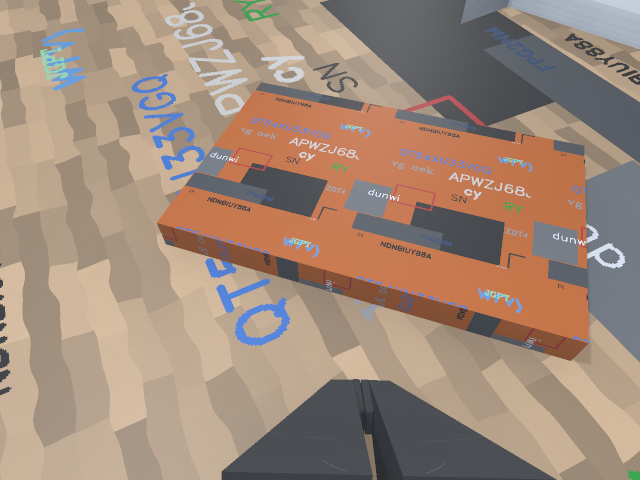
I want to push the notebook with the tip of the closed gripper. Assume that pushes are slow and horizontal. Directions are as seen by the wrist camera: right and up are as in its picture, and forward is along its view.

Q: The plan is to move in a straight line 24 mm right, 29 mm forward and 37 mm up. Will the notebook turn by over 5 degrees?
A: Yes

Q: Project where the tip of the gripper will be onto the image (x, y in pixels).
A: (418, 260)

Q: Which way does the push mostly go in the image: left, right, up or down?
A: up

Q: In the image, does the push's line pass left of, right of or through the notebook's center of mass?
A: Right of it
